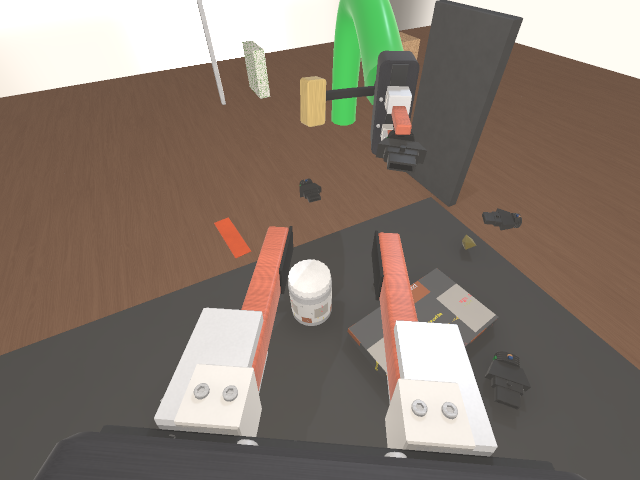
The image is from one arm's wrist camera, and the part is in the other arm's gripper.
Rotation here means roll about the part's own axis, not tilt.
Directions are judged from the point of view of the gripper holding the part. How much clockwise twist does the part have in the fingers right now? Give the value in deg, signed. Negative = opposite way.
-4
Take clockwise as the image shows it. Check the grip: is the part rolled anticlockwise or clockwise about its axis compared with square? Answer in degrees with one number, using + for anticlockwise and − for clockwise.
-4
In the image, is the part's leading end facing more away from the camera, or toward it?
Toward
